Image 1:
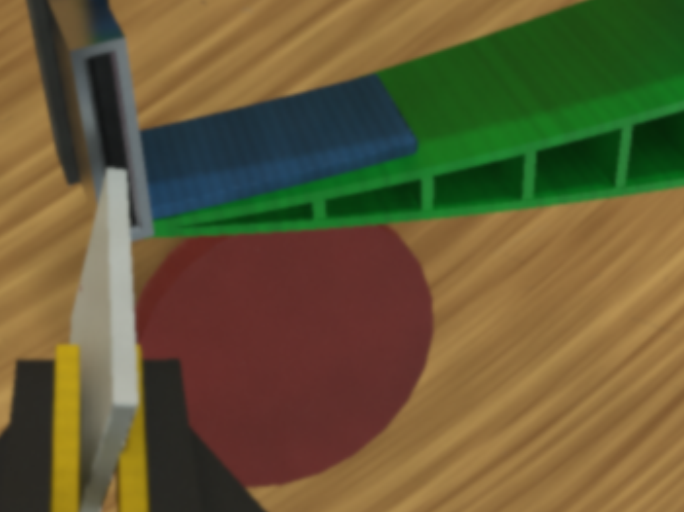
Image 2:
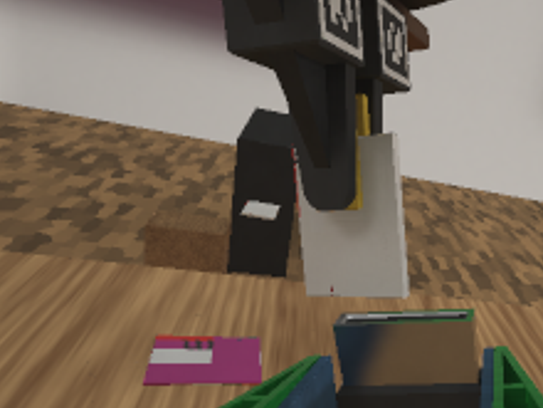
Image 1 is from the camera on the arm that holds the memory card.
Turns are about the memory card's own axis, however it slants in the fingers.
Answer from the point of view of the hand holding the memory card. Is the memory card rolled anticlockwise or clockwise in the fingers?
Clockwise

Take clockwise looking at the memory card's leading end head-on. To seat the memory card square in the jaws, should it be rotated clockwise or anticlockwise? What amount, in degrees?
Clockwise, 9°

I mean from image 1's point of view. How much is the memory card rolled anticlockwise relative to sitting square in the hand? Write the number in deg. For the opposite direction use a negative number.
-9

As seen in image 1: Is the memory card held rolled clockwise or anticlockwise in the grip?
Clockwise
